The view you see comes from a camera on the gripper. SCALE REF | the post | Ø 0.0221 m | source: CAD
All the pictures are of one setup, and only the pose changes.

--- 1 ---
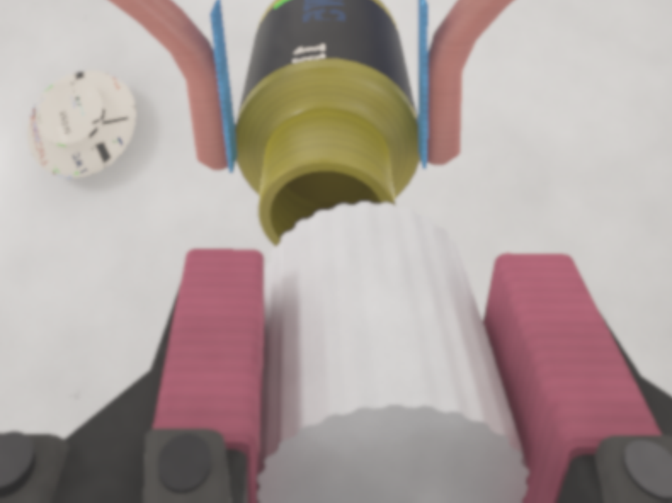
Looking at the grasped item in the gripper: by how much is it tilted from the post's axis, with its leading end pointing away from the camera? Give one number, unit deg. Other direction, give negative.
-1

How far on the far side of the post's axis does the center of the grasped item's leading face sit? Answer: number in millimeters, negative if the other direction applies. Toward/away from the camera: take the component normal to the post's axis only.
0.4

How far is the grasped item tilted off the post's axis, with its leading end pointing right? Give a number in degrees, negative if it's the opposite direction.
-3

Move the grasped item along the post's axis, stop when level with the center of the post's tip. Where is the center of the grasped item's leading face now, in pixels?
(360, 218)

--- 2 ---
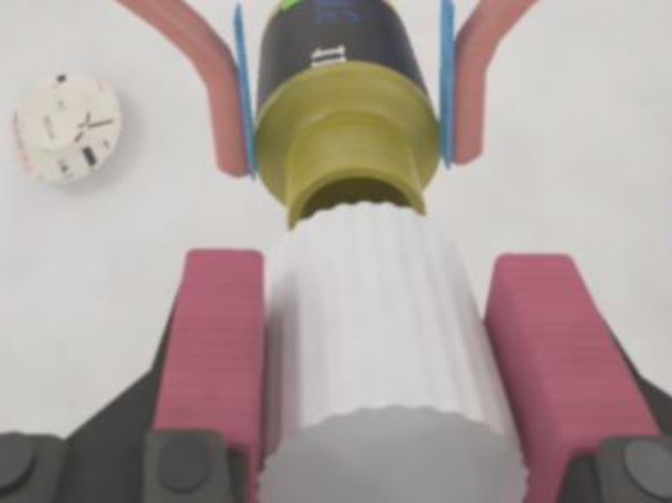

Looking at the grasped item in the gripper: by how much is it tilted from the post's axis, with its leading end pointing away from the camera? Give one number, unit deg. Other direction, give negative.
0

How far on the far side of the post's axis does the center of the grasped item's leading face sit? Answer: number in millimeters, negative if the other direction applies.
-0.1

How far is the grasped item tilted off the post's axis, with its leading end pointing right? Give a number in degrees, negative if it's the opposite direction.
0

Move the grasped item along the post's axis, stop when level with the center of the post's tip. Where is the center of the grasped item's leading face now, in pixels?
(356, 221)

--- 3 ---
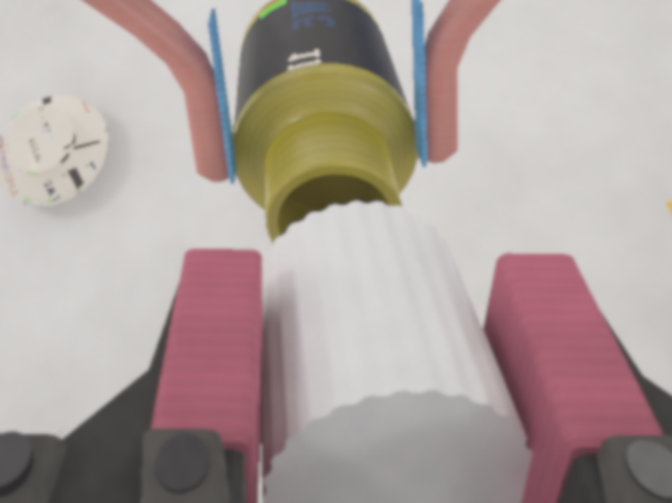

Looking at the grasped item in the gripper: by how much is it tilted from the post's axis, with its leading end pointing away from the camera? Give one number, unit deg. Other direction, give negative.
1

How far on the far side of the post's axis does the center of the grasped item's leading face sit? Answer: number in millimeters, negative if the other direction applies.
0.4

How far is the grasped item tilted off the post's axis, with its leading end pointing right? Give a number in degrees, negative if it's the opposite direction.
-2

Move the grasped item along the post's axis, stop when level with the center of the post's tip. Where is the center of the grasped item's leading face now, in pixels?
(346, 221)

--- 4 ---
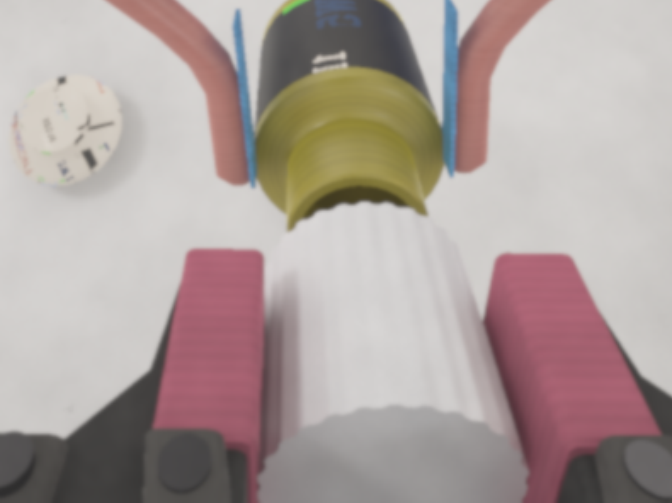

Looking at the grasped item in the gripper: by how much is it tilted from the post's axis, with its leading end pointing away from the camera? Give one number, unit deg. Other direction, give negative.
0

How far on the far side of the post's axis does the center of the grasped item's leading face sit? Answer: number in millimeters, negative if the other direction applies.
0.0

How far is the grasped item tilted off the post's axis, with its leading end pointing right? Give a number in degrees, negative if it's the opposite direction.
0

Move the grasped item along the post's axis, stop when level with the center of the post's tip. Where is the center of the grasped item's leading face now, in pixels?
(358, 232)

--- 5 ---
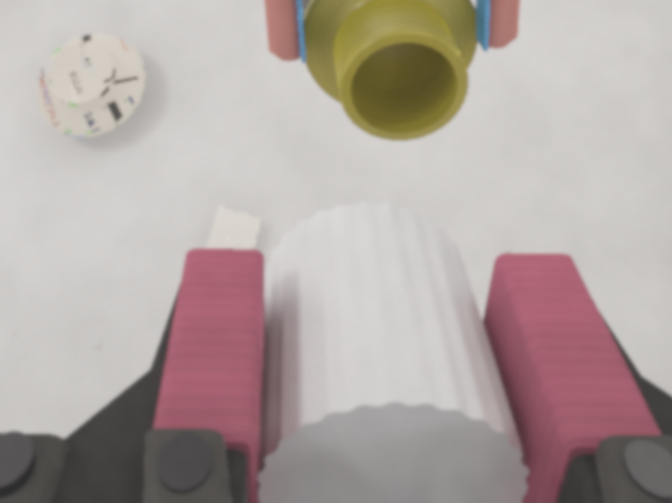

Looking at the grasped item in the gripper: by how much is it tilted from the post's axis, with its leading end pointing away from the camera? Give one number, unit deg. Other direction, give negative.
0

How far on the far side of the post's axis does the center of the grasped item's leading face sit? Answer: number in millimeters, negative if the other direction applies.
12.2

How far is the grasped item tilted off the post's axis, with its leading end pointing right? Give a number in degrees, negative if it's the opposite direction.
0

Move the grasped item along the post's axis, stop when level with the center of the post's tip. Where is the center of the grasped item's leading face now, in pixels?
(349, 158)

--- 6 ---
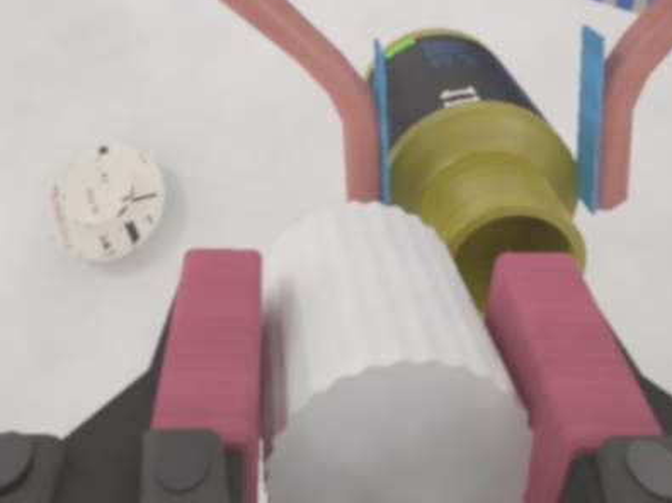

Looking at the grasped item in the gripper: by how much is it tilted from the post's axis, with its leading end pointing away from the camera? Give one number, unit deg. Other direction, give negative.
1

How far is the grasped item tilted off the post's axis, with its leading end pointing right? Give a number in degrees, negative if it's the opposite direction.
-5

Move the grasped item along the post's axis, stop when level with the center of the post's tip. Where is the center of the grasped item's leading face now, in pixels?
(352, 267)
